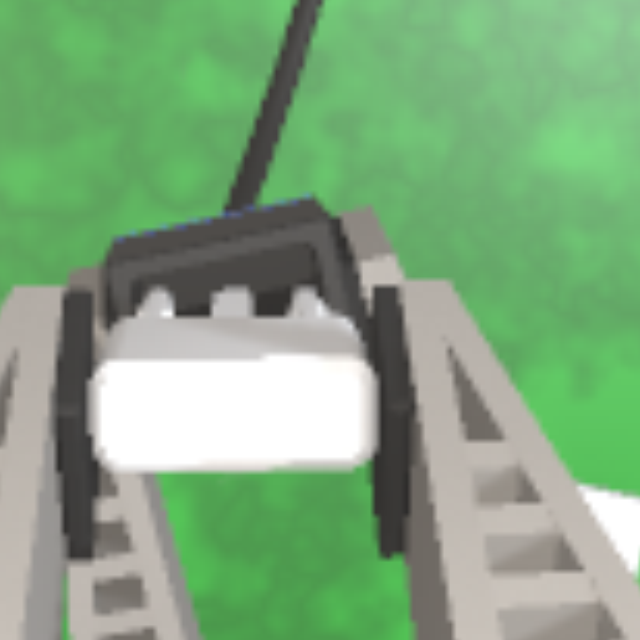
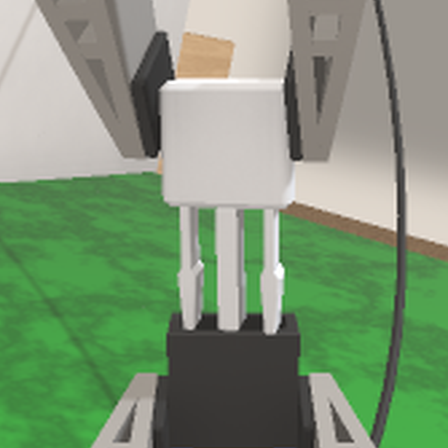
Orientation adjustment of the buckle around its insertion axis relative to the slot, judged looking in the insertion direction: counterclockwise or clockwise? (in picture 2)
counterclockwise
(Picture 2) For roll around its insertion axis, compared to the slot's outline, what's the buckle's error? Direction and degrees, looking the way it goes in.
Clockwise 12°
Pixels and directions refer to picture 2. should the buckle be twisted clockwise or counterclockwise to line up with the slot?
counterclockwise
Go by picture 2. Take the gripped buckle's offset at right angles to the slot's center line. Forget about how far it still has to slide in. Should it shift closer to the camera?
No
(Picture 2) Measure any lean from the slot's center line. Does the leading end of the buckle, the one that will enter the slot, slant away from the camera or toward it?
away
